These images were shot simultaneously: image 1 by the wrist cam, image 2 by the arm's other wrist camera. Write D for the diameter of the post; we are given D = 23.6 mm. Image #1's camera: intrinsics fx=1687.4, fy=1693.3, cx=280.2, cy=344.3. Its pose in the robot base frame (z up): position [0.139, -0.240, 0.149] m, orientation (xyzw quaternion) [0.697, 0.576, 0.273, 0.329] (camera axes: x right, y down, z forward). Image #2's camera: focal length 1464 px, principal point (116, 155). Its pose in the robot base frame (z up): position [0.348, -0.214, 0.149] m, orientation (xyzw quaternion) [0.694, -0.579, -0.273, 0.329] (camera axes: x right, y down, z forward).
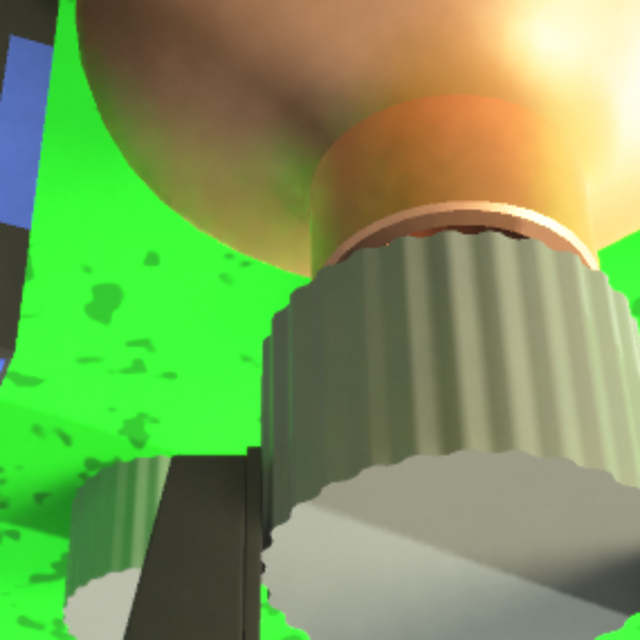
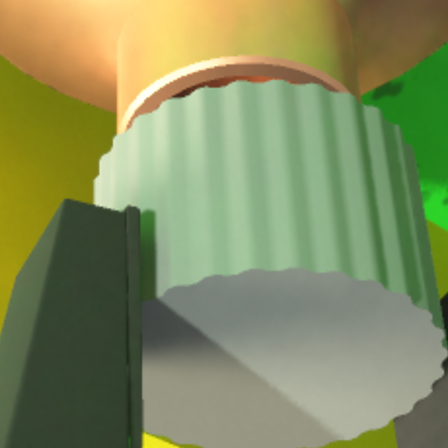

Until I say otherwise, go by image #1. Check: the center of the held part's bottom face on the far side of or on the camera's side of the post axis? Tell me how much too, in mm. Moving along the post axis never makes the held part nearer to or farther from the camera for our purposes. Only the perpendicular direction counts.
0.2 mm to the far side
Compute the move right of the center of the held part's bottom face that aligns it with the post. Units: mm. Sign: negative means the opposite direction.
+1.0
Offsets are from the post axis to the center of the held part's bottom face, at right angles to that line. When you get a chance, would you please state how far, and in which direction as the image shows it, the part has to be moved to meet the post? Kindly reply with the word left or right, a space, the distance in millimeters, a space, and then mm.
right 1.0 mm
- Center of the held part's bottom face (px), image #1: (448, 359)
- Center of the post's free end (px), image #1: (456, 306)
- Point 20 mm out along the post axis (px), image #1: (474, 512)
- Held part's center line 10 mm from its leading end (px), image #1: (457, 462)
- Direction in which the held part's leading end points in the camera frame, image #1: [0.00, -0.77, 0.63]
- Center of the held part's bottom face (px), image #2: (254, 187)
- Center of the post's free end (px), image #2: (241, 143)
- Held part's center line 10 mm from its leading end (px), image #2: (261, 276)
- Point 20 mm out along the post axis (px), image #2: (254, 320)
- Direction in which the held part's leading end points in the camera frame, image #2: [0.00, -0.77, 0.63]
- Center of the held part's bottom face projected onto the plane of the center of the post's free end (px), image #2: (251, 144)
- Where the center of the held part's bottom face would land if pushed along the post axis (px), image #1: (444, 309)
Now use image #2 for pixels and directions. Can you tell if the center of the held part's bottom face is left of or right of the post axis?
Right
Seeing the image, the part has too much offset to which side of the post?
The right
